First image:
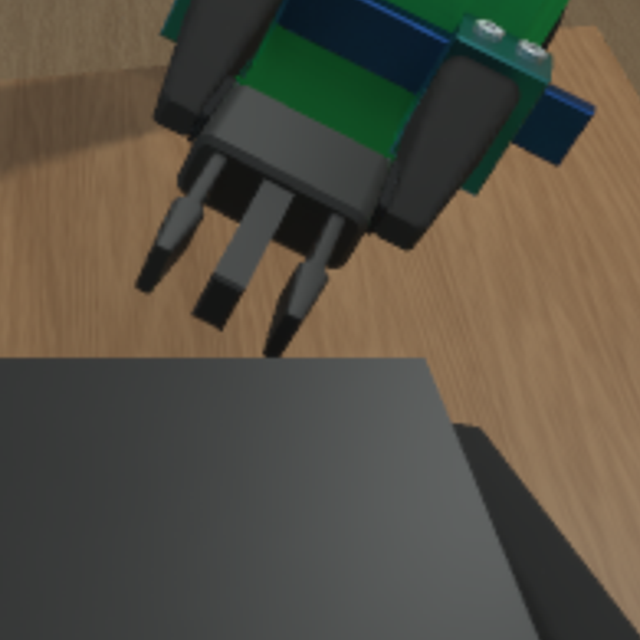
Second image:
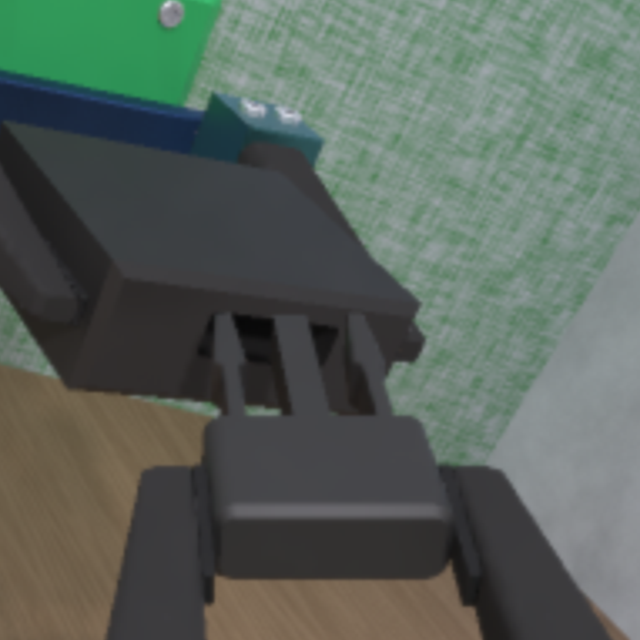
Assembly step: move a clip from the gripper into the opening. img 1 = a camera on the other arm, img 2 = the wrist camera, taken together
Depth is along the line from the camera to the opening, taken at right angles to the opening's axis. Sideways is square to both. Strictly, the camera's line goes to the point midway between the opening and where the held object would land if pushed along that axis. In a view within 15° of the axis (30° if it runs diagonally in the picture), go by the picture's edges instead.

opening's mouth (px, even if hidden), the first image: (167, 409)
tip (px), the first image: (216, 303)
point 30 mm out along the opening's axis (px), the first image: (145, 271)
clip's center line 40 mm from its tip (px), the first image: (288, 169)
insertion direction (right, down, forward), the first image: [0.00, 0.65, -0.76]
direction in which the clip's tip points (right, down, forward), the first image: [-0.37, 0.56, -0.74]
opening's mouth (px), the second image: (269, 341)
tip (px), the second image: (287, 336)
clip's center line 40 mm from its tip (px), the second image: (323, 505)
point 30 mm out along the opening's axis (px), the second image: (373, 459)
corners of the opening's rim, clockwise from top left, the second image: (212, 310), (341, 327), (322, 370), (194, 356)
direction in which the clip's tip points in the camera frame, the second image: [0.00, -0.55, 0.83]
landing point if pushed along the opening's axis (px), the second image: (249, 294)
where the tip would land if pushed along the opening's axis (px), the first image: (229, 360)
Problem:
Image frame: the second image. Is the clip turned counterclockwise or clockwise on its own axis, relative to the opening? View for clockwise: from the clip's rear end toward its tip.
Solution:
counterclockwise
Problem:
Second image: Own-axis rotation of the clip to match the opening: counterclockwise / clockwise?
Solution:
clockwise
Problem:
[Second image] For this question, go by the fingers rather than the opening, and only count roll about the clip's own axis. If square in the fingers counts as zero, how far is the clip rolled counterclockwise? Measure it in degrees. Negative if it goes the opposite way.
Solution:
0.0
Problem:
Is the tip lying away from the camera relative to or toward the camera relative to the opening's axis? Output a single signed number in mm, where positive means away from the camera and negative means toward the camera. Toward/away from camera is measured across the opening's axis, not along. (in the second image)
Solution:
-9
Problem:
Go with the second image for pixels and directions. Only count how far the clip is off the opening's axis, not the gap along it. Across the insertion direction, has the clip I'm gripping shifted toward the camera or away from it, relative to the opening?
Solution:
It has shifted toward the camera.
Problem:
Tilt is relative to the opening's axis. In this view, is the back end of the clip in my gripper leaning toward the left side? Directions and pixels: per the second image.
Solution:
Yes
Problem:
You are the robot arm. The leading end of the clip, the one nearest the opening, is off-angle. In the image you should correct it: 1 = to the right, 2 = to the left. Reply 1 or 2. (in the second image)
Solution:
2
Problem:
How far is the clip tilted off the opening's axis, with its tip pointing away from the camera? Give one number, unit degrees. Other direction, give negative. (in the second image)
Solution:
17.3
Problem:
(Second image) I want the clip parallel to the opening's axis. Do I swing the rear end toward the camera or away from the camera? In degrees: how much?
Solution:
away, 17.3°
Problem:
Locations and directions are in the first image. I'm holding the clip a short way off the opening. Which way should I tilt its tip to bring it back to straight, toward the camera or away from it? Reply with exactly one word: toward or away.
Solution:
away
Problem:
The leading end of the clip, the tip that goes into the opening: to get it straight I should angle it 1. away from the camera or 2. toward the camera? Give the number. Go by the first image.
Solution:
1
